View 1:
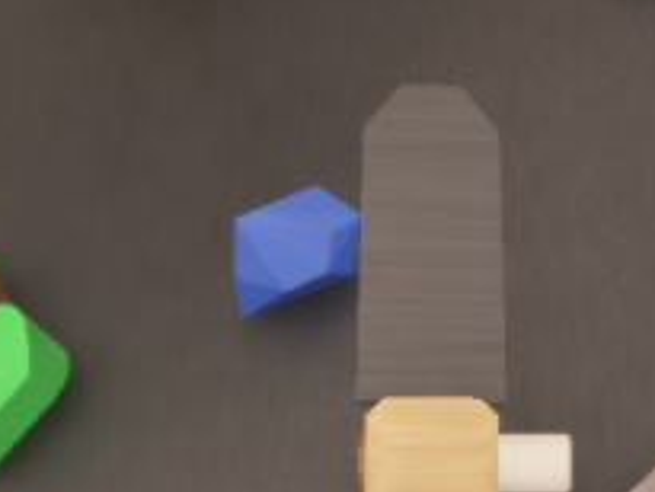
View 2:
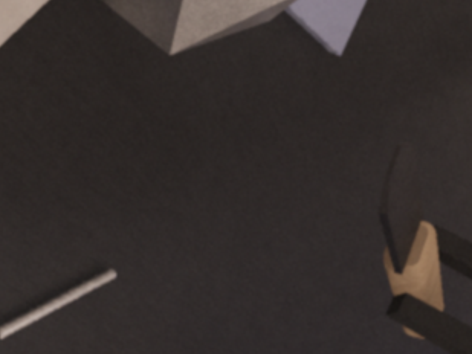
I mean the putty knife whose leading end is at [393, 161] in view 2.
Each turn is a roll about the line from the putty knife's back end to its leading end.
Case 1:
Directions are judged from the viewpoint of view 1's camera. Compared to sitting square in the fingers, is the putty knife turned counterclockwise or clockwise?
Clockwise
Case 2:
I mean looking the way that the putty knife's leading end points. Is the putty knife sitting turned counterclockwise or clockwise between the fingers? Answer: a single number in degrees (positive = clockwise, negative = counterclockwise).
+5
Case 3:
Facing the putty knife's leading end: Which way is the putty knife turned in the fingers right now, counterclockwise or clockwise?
Counterclockwise
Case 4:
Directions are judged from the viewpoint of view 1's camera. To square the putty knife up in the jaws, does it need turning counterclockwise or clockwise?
Counterclockwise
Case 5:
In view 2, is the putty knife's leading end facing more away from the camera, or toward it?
Toward
